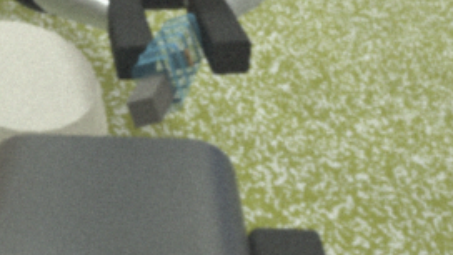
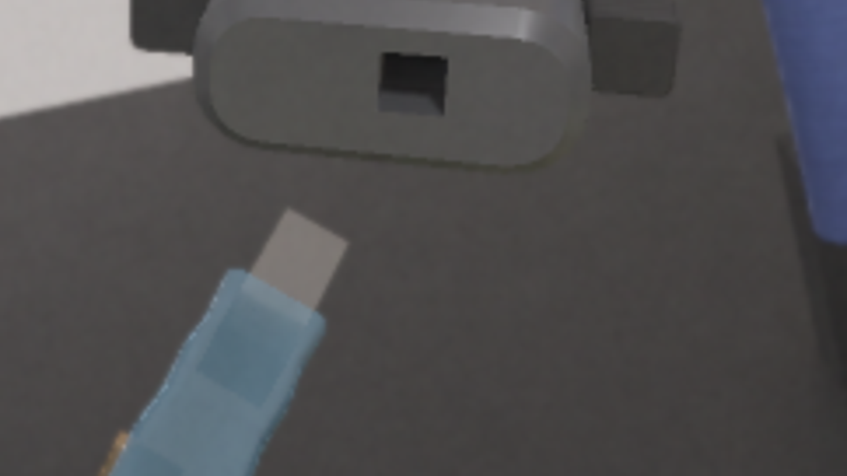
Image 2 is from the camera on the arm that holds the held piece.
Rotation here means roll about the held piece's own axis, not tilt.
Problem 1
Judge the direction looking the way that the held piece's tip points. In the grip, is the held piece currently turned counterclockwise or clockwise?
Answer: clockwise

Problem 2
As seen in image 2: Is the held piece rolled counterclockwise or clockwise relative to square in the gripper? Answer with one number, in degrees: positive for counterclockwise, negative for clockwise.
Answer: -19

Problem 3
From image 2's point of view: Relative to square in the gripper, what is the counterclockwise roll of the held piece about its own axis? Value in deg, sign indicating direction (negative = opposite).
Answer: -19

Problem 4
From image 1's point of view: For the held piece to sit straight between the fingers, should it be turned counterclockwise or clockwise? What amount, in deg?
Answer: clockwise, 19°
